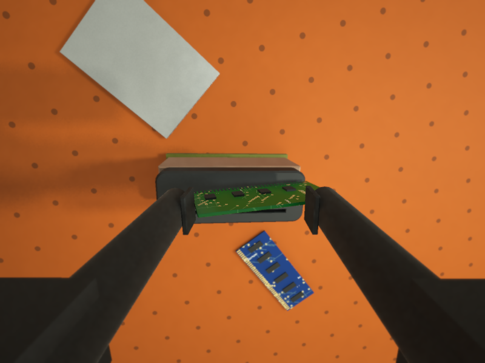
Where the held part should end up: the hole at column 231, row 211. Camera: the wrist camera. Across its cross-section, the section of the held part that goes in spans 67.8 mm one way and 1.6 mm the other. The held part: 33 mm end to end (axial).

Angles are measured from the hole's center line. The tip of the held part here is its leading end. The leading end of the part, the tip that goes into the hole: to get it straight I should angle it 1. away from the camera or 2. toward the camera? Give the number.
1

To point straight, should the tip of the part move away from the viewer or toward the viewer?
away

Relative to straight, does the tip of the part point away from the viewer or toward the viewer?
toward

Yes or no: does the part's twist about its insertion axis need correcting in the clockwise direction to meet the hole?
Yes

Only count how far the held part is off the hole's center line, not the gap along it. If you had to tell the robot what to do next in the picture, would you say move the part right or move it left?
I'd say move it left.

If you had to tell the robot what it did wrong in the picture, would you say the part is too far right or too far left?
I'd say it's too far right.

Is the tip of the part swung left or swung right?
It's swung left.

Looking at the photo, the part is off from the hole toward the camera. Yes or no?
Yes
